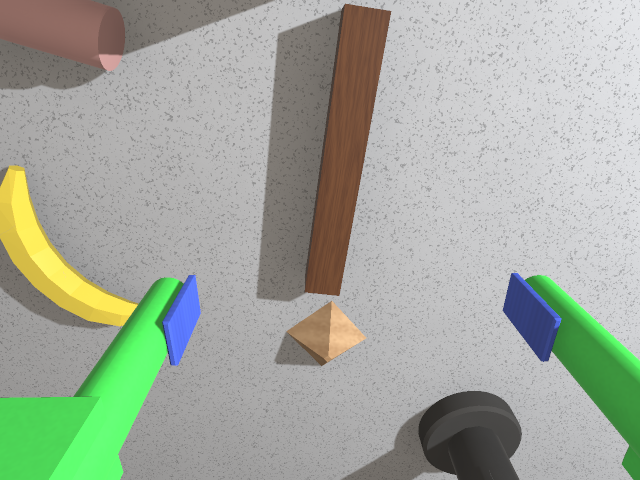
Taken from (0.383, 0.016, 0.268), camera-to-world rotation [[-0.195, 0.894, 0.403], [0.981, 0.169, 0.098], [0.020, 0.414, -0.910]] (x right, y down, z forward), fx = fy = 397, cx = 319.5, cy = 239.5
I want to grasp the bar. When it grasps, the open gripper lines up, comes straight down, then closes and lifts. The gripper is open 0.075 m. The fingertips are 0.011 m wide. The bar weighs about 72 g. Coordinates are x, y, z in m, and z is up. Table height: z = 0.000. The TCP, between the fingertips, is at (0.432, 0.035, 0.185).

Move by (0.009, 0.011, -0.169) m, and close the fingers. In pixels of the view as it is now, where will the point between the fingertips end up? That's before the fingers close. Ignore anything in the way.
(342, 166)

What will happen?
It's held firmly, and lifts cleanly.

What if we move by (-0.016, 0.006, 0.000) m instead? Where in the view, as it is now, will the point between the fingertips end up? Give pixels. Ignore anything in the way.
(395, 238)

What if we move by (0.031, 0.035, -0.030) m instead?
(422, 335)

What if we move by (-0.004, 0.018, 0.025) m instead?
(465, 363)

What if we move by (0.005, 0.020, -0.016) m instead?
(410, 289)
